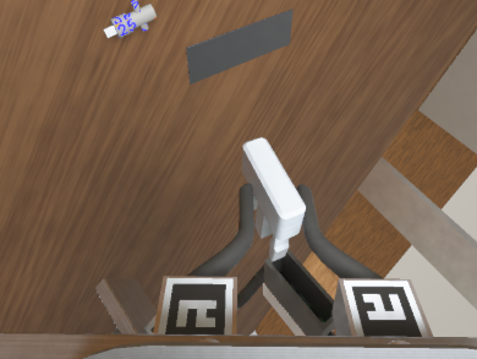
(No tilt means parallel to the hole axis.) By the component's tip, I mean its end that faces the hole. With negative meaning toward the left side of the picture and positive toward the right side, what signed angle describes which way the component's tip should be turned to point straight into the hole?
+2°
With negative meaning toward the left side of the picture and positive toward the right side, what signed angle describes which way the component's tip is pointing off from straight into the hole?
-2°
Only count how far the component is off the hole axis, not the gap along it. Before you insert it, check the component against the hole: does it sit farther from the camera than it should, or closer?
Farther
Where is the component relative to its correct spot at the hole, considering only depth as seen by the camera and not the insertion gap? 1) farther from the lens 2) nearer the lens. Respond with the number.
1
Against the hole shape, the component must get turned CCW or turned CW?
CCW
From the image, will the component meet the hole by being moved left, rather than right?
No
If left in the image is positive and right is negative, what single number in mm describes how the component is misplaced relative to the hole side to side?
+15.3 mm
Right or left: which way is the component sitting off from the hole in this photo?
left
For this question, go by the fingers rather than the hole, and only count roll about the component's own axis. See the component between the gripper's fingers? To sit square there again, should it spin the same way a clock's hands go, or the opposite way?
It should spin the same way as a clock's hands, by 24°.
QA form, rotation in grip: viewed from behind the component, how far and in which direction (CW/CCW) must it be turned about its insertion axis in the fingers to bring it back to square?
24° CW
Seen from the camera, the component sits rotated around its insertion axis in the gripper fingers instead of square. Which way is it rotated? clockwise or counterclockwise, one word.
counterclockwise
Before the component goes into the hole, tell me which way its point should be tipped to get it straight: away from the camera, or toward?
Away
